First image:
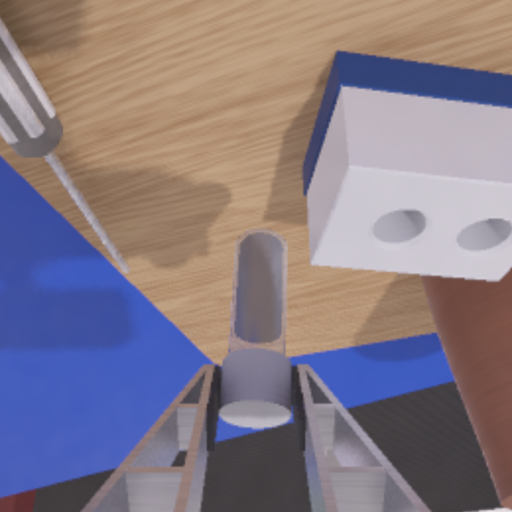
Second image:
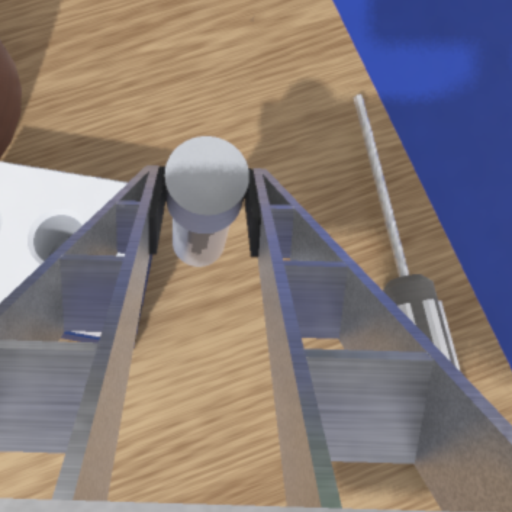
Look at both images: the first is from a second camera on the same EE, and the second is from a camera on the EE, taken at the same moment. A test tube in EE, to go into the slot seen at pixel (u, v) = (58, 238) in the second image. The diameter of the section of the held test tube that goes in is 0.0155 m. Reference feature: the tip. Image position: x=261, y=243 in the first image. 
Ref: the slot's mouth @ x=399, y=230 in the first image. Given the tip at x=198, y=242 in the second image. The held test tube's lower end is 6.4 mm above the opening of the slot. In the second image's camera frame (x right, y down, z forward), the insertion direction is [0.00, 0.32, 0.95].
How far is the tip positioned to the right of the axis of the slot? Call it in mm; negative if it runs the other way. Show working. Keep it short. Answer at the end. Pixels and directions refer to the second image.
Tip at x=198, y=242, slot at x=58, y=238
Gap along the axis ≈ 6.4 mm
Pushed straight in, it lands at x=198, y=248
Its miss has a component of 129.7 px right
Scale that way ≈ 3.29 px/mm
Offset = 129.7 / 3.29 = 39.4 mm
So: 39.4
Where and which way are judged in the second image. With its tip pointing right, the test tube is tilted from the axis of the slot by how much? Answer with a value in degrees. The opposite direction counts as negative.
-1
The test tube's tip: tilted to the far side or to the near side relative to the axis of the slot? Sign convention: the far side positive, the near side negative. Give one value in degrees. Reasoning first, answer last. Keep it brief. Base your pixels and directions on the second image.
If it were straight, the test tube would be seen about 17° from end-on
It's seen about 16° from end-on
Its tail end leans 17 - 16 = 1° to the near side, so its tip points to the far side
So: 1
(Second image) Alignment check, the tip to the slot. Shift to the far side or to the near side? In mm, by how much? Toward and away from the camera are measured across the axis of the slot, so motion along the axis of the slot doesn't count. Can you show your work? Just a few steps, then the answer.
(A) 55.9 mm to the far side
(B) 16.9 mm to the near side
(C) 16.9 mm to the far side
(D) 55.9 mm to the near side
The second image: tip at x=198, y=242, slot at x=58, y=238
The first image: tip at x=261, y=243, slot at x=399, y=230
Let g be the gap along the axis, d the offset away from the second image's camera, and s the offset to the right in the second image
s ≈ 39.4 mm
In the second image it looks -22.5 mm out along the axis: 0.35 g + 0.91 d - 0.24 s = -22.5
In the first image it looks -3.9 mm out along the axis: 0.79 g + 0.61 d + 0.03 s = -3.9
Solving: g = 6.6 mm, d = -16.9 mm
So: C
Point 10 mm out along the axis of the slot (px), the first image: x=403, y=257
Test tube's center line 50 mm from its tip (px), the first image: x=255, y=395
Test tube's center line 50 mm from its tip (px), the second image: x=205, y=183
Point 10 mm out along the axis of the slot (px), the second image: x=52, y=228
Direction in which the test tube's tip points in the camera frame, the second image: [-0.04, 0.29, 0.96]
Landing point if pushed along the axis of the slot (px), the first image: x=261, y=226
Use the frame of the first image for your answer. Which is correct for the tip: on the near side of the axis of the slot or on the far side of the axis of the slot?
Near side
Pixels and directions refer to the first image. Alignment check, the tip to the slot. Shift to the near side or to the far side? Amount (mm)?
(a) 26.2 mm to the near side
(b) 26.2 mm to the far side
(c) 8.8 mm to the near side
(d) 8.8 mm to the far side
d
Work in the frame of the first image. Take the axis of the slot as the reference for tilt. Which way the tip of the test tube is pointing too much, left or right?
It points too much to the right.
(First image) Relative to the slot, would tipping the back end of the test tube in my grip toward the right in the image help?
Yes
